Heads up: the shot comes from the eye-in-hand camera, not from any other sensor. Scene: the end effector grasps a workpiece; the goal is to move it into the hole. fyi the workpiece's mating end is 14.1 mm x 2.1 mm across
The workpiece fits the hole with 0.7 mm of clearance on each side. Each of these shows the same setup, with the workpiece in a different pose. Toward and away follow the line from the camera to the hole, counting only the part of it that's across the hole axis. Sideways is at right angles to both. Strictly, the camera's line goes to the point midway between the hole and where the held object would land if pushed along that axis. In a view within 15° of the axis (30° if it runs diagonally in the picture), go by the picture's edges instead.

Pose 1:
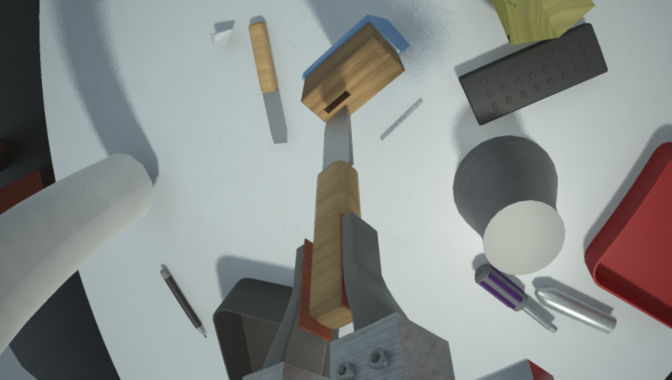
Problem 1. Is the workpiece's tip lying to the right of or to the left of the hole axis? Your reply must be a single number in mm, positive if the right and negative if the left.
0

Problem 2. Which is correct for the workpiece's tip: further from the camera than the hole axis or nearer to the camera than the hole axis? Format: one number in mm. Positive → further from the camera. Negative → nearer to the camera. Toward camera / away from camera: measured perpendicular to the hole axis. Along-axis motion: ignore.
0

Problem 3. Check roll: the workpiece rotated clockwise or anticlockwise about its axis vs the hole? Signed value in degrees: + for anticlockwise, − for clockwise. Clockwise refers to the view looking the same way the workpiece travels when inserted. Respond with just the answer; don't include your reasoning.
0.0

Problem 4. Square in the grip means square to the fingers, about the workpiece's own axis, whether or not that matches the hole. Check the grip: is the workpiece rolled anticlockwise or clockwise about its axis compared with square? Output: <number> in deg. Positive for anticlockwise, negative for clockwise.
0.0

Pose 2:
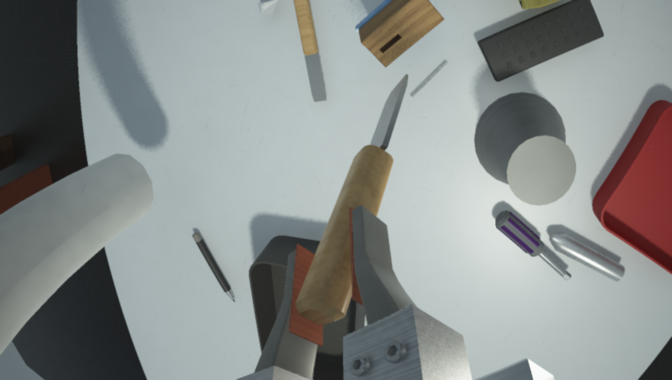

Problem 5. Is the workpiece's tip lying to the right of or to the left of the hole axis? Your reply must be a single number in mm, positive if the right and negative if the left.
-3

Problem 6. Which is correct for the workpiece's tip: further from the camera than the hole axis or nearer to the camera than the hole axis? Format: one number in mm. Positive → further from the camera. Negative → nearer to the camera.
-6

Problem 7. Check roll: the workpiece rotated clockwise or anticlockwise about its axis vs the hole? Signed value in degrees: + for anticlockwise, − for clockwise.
16.8

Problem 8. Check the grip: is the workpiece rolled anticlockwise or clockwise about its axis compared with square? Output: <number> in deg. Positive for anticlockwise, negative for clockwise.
16.4

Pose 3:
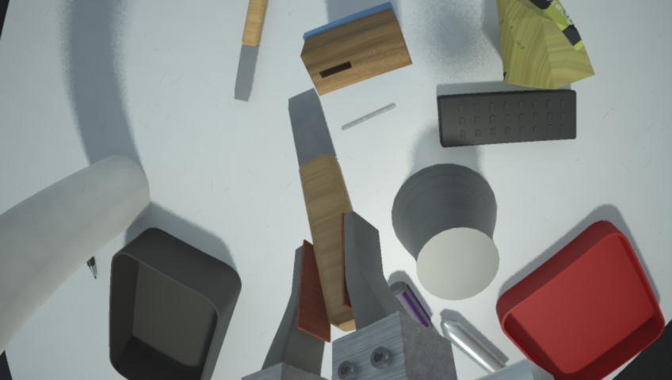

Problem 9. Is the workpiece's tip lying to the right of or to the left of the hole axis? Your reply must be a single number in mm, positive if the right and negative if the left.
-14

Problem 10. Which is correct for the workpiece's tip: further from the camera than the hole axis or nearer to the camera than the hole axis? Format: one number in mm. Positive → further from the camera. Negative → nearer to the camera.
8

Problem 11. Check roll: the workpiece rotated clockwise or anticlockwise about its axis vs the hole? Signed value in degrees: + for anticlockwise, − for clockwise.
-1.0

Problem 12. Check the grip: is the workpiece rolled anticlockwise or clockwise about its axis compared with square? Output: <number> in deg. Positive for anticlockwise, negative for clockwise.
-23.3

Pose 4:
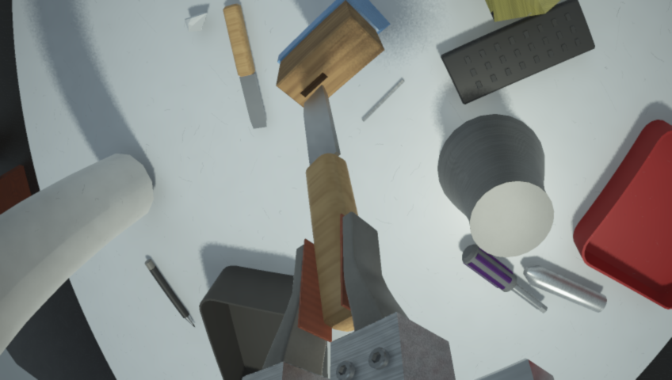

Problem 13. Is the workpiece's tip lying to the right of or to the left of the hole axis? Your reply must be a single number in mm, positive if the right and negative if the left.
0

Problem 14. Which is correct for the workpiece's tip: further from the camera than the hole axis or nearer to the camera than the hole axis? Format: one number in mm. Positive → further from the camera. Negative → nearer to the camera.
0

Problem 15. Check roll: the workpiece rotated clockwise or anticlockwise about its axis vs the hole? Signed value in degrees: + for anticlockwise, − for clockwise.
4.6

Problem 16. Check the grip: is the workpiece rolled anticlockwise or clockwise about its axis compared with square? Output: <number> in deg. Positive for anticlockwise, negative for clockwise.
4.6

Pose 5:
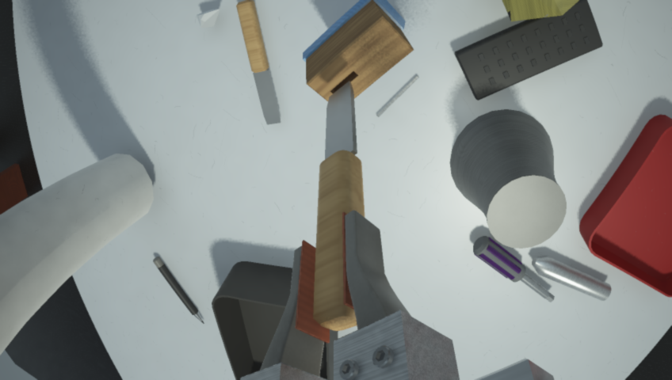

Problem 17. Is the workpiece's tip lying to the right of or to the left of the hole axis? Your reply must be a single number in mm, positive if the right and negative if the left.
-2

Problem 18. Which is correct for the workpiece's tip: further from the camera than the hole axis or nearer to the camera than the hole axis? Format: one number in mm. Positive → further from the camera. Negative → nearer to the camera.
-3

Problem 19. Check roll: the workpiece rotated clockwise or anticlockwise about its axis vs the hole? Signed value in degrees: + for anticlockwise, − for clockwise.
0.0

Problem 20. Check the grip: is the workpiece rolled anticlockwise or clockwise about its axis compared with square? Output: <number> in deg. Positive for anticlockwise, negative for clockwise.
0.0

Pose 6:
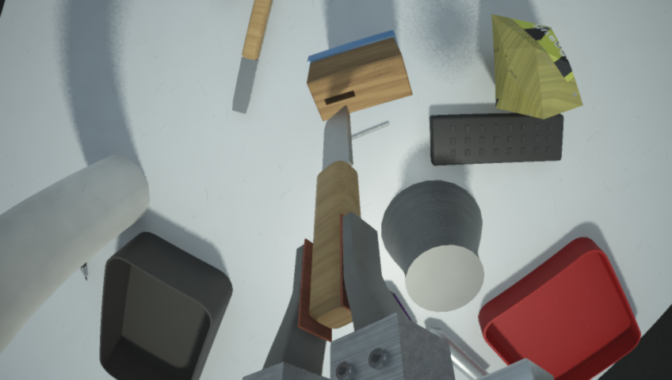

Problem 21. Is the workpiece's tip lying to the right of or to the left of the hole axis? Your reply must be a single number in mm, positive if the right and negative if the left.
-2

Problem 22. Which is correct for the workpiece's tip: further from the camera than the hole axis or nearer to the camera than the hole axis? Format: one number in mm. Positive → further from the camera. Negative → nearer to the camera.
1

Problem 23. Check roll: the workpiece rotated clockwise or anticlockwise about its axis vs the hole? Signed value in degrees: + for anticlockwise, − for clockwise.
25.1

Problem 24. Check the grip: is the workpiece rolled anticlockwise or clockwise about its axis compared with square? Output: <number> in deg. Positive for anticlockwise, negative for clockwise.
0.0

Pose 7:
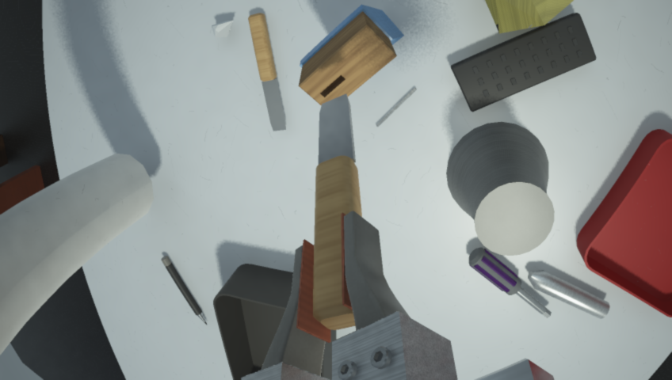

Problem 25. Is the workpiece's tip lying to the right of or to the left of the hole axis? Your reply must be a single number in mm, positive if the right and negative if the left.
1

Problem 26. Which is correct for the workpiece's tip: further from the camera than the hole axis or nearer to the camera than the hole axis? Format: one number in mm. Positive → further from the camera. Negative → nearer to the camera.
-5

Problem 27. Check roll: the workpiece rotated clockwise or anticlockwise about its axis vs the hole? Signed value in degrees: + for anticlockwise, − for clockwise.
-18.2

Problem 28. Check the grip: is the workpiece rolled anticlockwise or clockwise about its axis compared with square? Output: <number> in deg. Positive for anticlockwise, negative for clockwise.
-18.1

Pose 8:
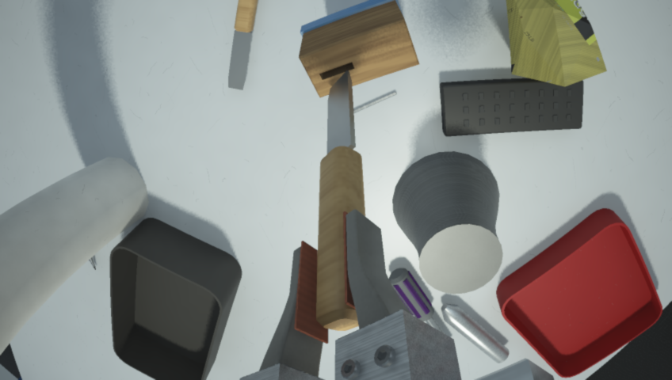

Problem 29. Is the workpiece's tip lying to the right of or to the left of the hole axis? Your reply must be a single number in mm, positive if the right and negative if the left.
1

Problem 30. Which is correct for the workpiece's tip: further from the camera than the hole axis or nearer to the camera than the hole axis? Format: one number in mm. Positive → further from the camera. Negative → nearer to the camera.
3

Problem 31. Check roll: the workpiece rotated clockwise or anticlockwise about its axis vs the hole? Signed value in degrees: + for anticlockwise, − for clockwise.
31.0

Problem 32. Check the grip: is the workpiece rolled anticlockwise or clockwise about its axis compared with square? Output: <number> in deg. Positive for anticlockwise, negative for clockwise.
9.8
